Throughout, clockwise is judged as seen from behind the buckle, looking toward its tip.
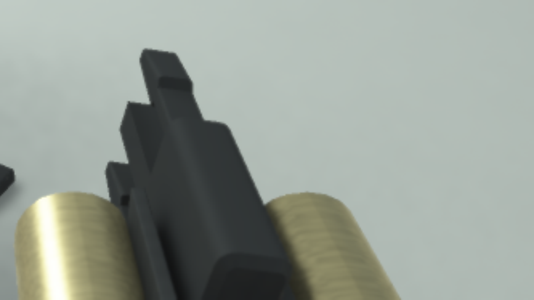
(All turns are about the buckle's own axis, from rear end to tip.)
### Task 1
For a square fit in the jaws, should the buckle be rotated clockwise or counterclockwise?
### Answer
counterclockwise
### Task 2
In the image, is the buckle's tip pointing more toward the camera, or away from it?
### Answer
away
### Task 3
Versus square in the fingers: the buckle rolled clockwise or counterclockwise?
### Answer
clockwise
